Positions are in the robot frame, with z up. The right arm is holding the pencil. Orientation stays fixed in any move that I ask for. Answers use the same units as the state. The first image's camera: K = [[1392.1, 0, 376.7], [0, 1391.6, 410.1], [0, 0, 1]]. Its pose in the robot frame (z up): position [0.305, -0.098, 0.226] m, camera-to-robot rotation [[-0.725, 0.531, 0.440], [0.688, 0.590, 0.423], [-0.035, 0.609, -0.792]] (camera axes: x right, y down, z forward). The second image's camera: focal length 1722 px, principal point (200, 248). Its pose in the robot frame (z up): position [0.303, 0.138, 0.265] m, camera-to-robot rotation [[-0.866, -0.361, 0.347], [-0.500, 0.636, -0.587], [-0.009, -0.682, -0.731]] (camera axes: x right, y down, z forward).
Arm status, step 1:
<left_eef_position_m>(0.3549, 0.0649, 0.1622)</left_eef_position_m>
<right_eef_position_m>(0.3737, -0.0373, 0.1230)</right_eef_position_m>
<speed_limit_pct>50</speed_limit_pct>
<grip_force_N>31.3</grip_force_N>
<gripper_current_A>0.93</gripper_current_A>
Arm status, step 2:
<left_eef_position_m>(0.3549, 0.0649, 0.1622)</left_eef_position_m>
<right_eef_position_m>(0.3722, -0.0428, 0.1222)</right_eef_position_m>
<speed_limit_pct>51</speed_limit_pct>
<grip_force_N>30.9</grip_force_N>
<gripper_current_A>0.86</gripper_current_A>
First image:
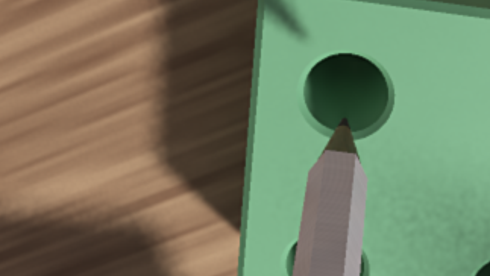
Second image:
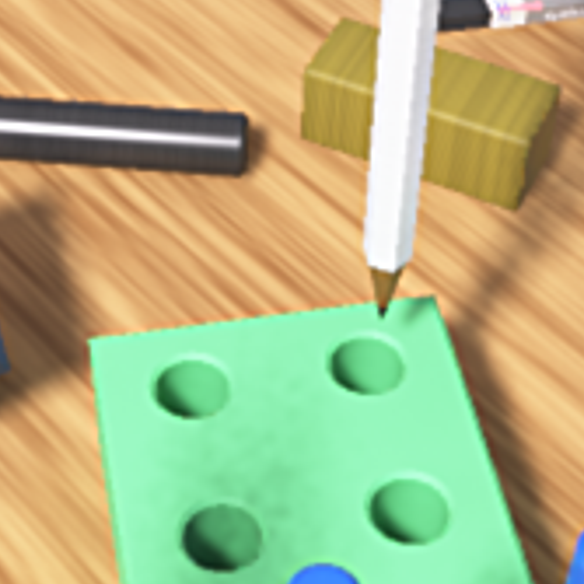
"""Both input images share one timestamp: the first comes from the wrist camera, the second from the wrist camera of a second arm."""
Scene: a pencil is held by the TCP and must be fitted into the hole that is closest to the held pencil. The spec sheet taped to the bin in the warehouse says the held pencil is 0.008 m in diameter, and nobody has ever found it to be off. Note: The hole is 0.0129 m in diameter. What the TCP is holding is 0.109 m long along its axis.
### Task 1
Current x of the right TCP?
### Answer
0.3722 m
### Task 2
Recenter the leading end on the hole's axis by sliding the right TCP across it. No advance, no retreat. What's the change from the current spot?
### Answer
(0.0015, 0.0009, 0.0000)
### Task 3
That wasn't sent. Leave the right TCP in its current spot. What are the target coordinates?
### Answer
(0.3722, -0.0428, 0.1222)
